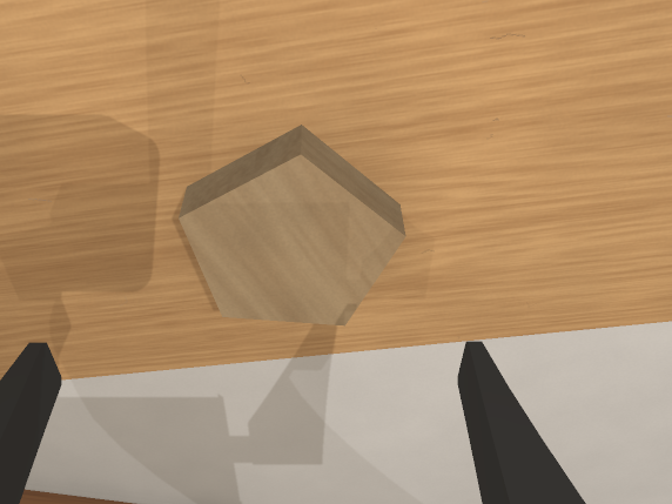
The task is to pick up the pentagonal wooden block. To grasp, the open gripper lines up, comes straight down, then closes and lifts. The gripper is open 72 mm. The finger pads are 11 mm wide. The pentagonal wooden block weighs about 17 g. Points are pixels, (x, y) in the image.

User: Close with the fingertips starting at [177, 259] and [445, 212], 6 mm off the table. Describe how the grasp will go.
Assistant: It's held firmly, and lifts cleanly.
